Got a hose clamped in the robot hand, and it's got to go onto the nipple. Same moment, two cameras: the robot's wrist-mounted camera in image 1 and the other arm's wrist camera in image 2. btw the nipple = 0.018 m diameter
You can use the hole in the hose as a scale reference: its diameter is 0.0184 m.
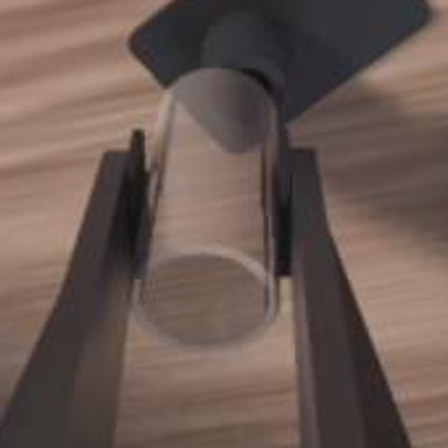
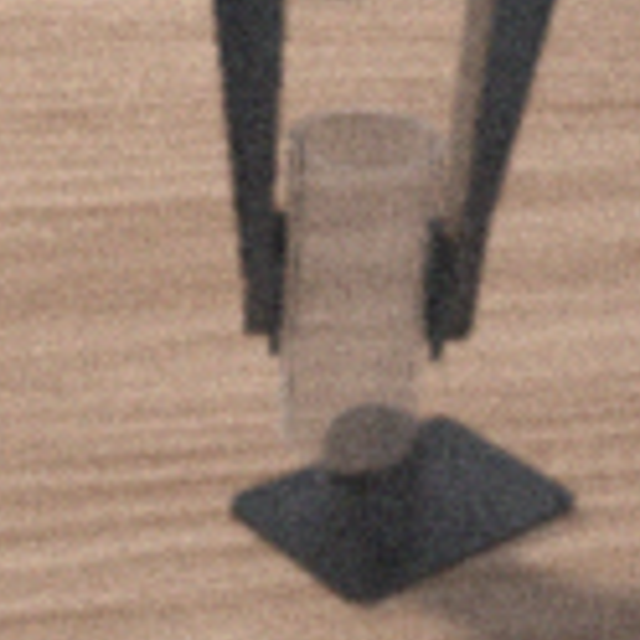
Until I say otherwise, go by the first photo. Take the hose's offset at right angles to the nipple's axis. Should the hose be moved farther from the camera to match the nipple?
No

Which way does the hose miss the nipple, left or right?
left

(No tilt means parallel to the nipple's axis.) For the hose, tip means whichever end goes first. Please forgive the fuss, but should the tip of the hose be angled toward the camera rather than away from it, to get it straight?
No

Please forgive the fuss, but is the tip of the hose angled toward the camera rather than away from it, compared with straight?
Yes
